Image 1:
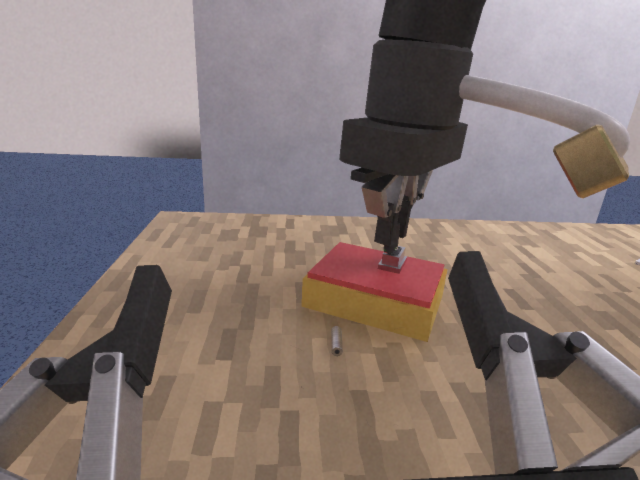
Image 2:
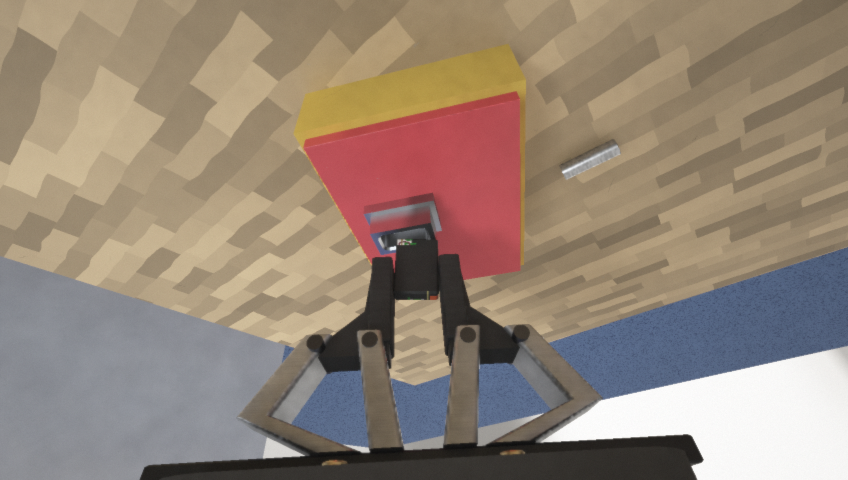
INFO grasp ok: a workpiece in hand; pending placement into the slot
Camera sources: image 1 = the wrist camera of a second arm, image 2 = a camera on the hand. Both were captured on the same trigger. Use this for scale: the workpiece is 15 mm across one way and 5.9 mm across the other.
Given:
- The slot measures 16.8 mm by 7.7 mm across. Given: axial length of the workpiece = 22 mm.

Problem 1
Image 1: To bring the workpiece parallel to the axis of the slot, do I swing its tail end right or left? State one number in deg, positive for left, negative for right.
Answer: -2

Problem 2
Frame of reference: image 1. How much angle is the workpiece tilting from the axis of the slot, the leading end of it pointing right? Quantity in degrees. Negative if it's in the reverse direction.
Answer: +2

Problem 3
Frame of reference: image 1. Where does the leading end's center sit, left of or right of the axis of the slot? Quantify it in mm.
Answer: 2.9 mm left

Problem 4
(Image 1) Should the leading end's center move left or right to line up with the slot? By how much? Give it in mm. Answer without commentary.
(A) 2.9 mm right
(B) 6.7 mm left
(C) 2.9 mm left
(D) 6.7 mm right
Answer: A

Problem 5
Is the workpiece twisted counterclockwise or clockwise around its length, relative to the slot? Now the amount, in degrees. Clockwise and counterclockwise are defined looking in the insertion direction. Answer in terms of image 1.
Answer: 12 degrees clockwise

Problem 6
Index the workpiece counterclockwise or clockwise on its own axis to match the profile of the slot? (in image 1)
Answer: Counterclockwise

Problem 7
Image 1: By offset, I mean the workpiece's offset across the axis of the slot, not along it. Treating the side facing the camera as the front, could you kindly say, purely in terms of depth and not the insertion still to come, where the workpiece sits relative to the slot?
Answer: In front of it

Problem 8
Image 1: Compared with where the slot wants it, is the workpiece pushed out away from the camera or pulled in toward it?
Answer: Pulled in

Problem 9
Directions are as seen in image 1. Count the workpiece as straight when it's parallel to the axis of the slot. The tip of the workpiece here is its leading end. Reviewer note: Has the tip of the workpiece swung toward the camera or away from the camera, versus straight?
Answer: The tip has swung 5° toward the camera.

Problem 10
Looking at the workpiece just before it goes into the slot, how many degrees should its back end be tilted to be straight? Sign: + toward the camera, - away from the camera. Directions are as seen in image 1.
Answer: +5°
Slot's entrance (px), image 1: (394, 250)
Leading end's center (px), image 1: (390, 251)
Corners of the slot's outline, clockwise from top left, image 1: (392, 245), (401, 247), (396, 255), (386, 253)
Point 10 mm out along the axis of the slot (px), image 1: (395, 238)
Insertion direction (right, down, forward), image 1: [-0.05, 0.92, 0.38]
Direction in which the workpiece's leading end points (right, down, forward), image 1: [-0.04, 0.95, 0.30]
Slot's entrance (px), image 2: (404, 239)
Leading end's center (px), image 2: (417, 242)
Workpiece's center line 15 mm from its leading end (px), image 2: (416, 278)
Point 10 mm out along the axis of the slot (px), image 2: (405, 262)
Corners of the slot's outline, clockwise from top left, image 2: (379, 237), (424, 229), (429, 242), (385, 249)
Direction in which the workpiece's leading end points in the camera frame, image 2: [0.01, -0.81, 0.58]
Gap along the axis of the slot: 0.7 mm
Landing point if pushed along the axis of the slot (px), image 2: (417, 241)
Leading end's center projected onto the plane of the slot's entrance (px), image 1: (390, 251)

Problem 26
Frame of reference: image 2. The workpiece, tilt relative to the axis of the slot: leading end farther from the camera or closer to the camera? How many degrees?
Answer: 3 degrees closer

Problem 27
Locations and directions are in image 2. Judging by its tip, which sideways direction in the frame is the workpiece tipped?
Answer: Right

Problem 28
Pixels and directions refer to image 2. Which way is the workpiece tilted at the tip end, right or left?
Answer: Right
